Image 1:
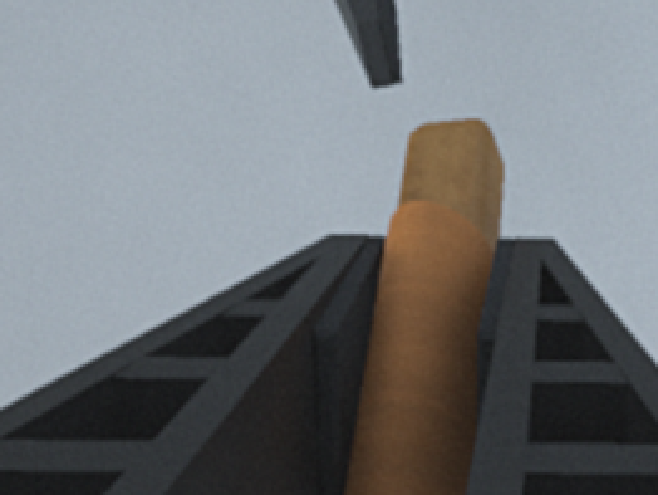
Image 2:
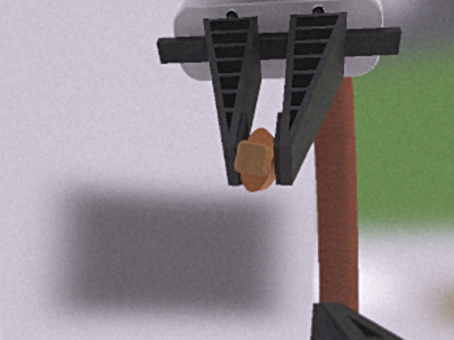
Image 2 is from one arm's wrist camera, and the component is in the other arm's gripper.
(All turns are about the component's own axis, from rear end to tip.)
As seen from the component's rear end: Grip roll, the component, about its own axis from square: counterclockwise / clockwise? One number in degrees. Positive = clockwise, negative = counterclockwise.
-11

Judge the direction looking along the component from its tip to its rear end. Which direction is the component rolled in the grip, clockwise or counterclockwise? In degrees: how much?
clockwise, 11°

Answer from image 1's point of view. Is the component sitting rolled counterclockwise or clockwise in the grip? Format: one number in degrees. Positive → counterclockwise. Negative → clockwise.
11

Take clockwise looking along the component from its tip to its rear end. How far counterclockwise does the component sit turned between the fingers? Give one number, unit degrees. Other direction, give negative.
-11

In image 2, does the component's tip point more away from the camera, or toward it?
toward
